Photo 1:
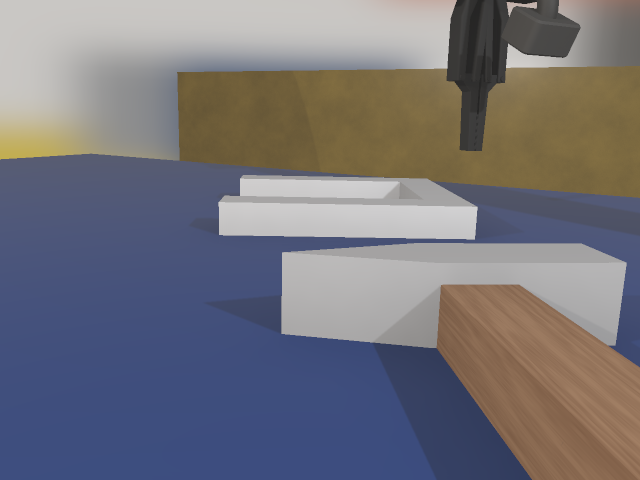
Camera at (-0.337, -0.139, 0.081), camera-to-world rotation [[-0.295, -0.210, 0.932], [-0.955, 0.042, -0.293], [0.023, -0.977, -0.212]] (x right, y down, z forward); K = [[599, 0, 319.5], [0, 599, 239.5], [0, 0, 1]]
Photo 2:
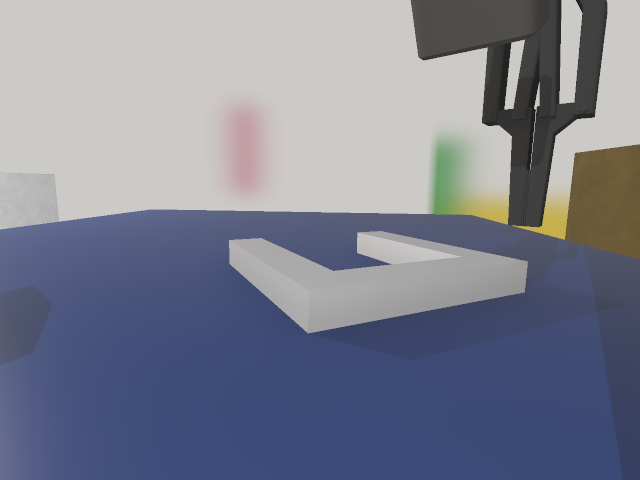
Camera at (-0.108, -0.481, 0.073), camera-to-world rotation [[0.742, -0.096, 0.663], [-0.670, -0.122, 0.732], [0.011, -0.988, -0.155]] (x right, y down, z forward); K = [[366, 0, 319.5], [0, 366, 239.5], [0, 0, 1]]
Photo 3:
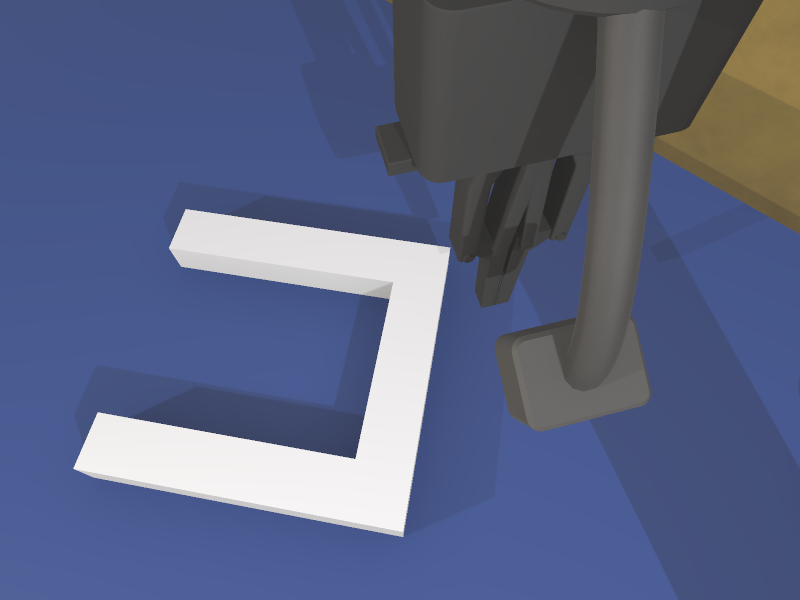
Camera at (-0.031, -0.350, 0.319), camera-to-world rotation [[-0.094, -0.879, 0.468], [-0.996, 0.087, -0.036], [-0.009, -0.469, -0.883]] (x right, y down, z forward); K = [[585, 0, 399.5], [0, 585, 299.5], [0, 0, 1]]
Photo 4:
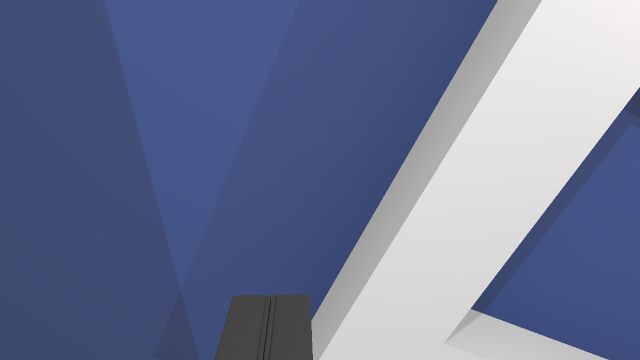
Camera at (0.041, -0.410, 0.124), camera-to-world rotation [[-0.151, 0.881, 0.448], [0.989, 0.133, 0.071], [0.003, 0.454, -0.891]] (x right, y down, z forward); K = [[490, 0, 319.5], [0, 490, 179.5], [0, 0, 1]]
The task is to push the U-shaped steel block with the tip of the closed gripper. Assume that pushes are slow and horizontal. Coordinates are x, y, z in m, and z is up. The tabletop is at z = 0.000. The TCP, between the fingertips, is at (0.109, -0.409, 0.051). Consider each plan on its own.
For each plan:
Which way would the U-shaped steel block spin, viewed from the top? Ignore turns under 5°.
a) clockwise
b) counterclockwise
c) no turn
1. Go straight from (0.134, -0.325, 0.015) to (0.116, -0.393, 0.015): a
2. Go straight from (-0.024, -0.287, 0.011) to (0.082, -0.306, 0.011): c
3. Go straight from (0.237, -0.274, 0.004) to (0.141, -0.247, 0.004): b
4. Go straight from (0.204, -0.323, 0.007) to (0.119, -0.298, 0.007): b
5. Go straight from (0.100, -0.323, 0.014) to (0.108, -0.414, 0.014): c
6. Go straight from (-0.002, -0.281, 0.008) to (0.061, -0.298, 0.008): c
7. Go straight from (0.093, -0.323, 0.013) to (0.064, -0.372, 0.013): c
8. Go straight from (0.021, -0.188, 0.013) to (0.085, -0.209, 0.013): a
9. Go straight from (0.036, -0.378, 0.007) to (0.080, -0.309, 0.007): a
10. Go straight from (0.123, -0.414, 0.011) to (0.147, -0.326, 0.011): b
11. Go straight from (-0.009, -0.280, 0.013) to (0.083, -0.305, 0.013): c
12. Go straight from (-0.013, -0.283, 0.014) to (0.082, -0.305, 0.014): c
